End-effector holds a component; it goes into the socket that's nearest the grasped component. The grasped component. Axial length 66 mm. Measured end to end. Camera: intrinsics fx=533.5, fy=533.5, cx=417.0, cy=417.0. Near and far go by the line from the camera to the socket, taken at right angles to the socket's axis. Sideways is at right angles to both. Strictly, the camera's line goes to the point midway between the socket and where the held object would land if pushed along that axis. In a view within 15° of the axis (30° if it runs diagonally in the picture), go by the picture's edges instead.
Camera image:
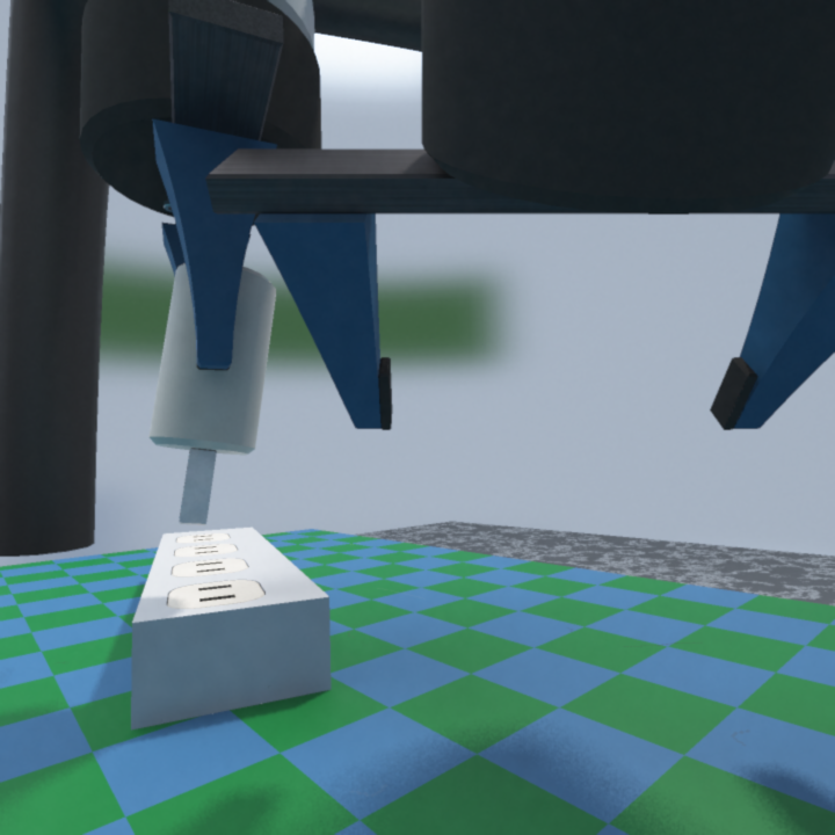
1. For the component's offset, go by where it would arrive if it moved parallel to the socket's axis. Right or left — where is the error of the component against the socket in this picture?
Left

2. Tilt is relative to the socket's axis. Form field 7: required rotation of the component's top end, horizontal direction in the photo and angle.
Left, 8°

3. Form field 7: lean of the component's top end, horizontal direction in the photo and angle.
Right, 8°
